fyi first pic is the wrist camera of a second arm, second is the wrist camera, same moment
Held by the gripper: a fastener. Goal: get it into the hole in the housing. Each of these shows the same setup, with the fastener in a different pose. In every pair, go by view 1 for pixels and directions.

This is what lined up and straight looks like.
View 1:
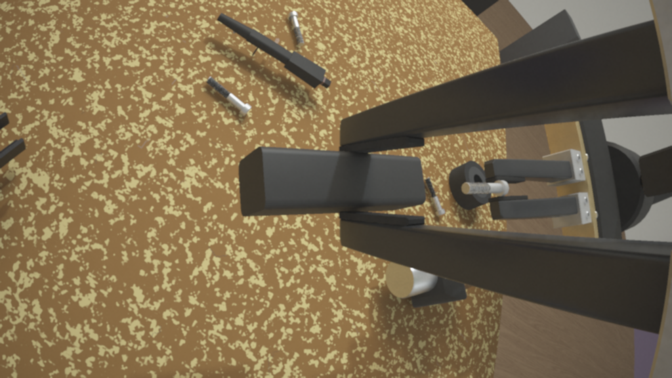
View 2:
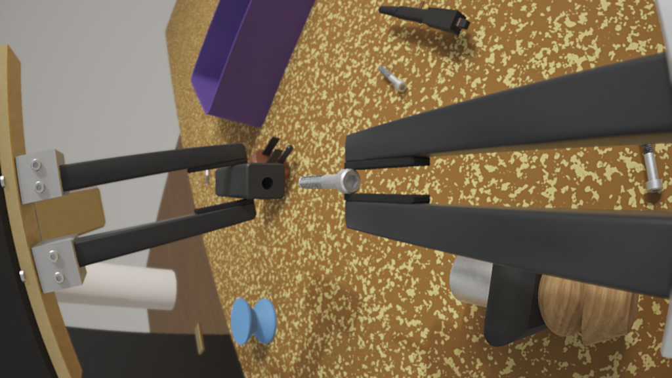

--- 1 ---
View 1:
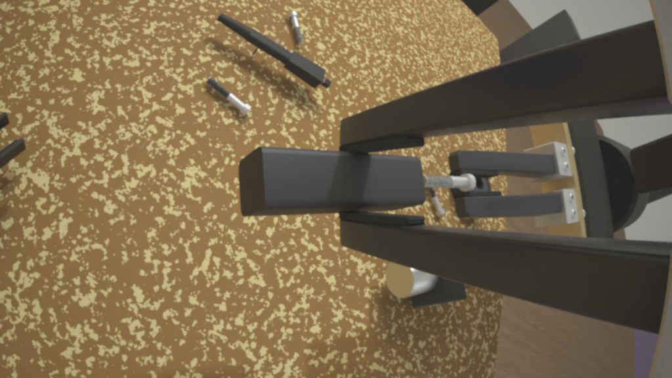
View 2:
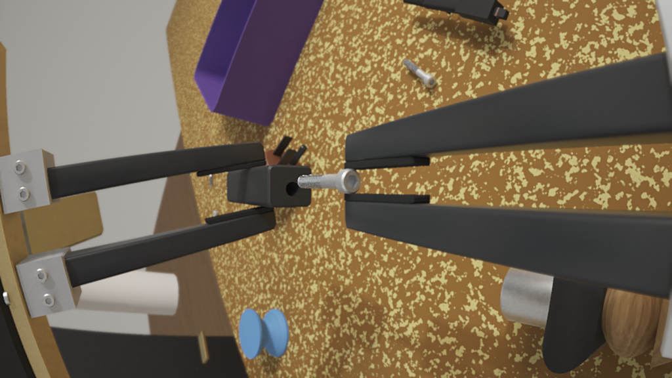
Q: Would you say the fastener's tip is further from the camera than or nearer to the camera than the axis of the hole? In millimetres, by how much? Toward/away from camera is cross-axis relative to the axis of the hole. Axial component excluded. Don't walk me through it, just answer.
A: further, 0.3 mm

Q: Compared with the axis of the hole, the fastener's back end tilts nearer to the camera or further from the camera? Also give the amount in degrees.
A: further, 1°
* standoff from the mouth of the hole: 7.6 mm

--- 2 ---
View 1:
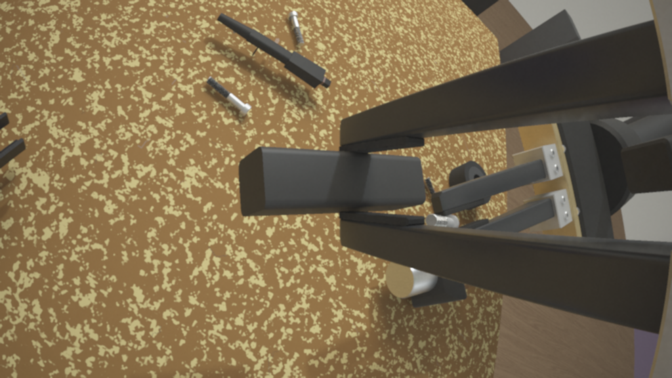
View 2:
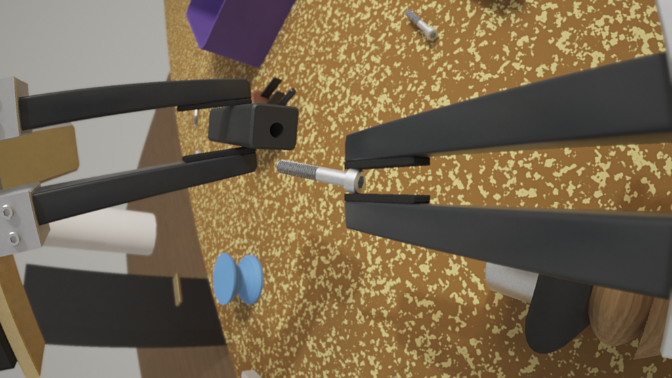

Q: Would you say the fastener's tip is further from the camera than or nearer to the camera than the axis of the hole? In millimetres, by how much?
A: nearer, 2.9 mm

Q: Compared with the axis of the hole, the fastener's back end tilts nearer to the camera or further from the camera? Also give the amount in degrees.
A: further, 25°
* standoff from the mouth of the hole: 7.7 mm

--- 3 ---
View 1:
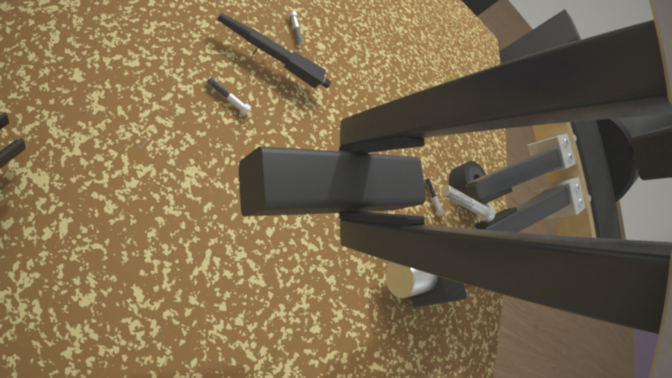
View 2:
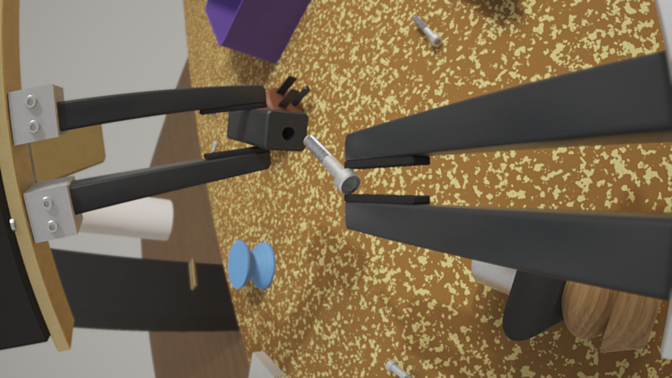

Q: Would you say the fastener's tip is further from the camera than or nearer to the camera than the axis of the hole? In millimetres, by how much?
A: nearer, 1.1 mm

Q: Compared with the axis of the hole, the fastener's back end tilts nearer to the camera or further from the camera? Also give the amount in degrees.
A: nearer, 4°
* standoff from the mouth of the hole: 17.1 mm

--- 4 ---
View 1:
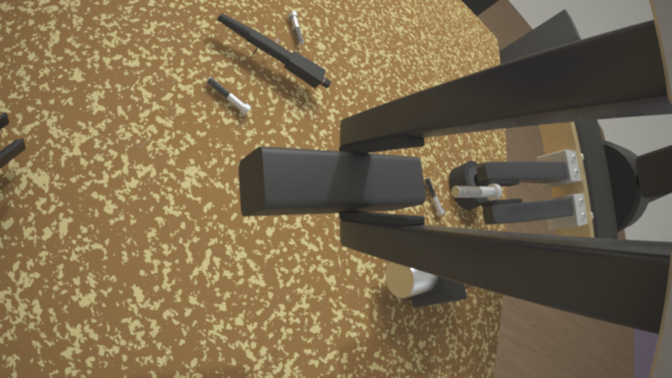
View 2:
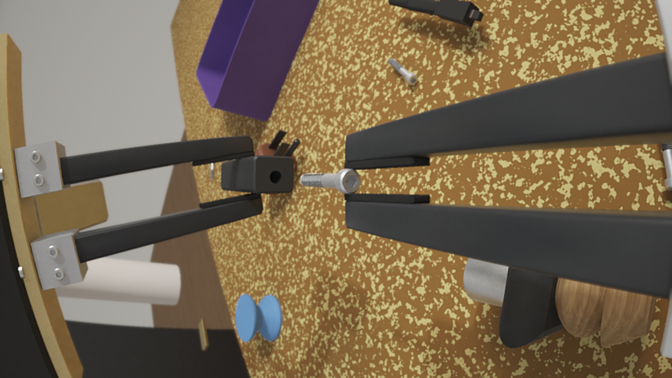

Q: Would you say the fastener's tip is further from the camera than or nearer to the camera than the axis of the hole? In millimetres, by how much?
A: nearer, 0.1 mm

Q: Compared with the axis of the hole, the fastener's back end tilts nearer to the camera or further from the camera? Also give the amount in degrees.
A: nearer, 1°
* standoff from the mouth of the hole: 23.7 mm

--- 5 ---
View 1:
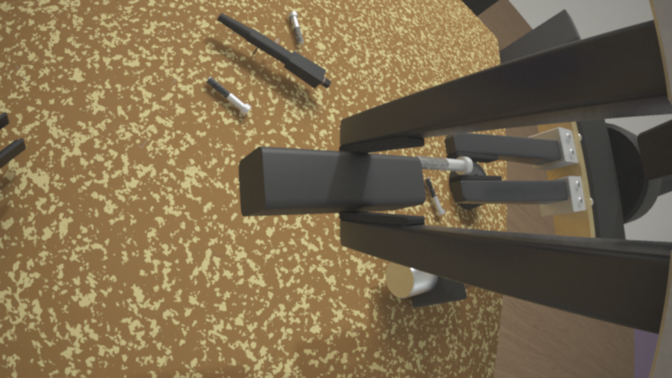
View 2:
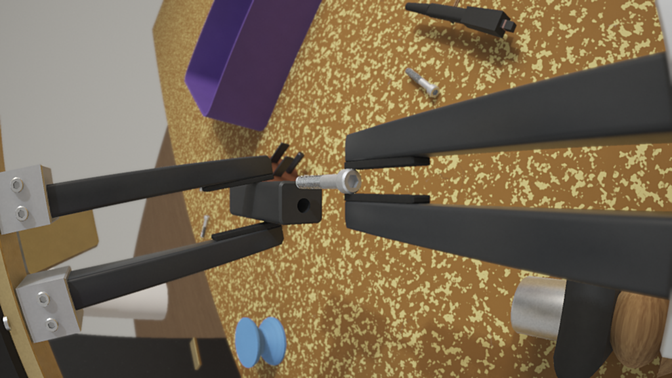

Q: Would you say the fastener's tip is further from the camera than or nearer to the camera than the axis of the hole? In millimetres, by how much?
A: nearer, 1.0 mm

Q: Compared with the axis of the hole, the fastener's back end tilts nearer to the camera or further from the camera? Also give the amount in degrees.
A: further, 1°
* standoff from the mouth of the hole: 3.2 mm
